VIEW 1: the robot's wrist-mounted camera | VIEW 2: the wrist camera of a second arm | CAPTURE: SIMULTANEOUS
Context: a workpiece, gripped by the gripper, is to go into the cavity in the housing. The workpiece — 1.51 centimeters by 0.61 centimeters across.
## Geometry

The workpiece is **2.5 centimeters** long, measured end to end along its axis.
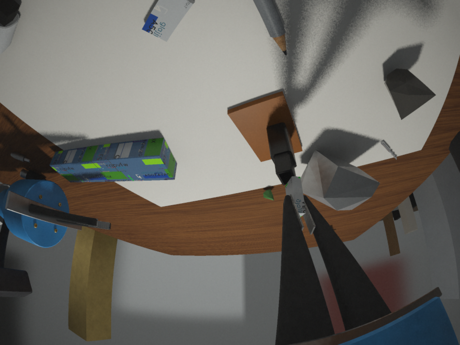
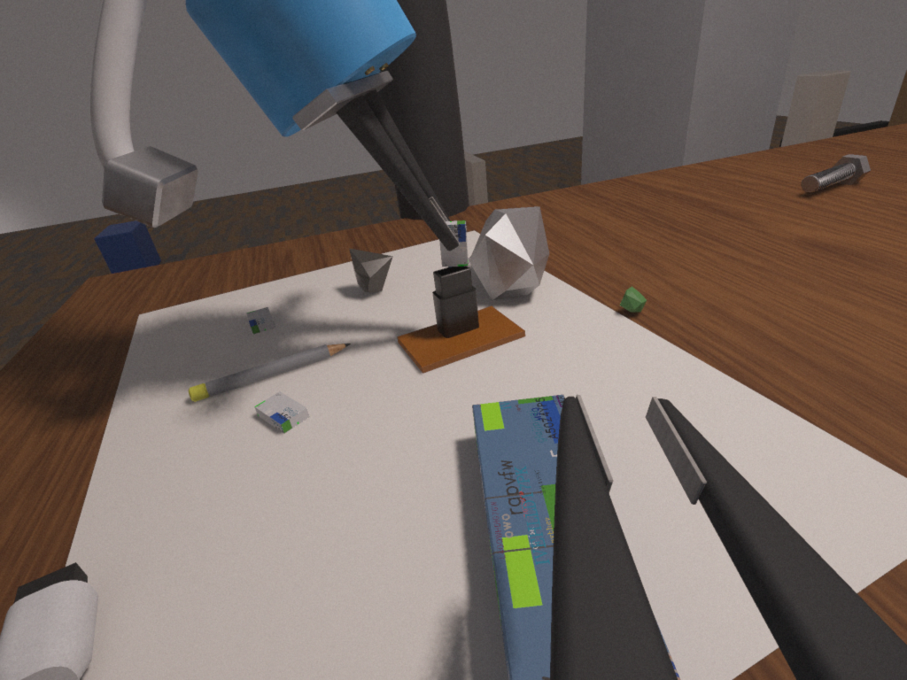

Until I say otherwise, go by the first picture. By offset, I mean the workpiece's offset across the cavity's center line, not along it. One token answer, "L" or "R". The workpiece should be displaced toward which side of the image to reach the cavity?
L
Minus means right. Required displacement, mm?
3 mm
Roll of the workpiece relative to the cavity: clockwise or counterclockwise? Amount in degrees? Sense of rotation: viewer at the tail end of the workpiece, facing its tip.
clockwise, 30°
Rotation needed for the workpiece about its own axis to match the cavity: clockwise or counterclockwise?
counterclockwise
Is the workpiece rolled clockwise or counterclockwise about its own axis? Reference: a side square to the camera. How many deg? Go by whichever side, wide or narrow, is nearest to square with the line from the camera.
clockwise, 22°
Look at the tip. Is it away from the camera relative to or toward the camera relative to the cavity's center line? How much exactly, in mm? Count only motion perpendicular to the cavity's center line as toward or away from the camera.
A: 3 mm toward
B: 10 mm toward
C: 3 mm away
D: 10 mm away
C
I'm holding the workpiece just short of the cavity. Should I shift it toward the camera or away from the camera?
I should shift it toward the camera.
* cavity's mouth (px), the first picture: (287, 178)
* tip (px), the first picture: (292, 181)
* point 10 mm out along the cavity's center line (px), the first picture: (289, 191)
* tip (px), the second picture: (455, 264)
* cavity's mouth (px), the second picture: (451, 269)
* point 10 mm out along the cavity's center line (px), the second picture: (449, 253)
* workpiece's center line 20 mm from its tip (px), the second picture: (452, 231)
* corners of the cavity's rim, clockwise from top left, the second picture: (435, 271), (461, 264), (467, 268), (441, 275)
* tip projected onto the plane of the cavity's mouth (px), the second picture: (455, 266)
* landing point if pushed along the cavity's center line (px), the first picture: (292, 179)
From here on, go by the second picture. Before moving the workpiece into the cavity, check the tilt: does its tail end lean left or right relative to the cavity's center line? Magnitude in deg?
right, 2°
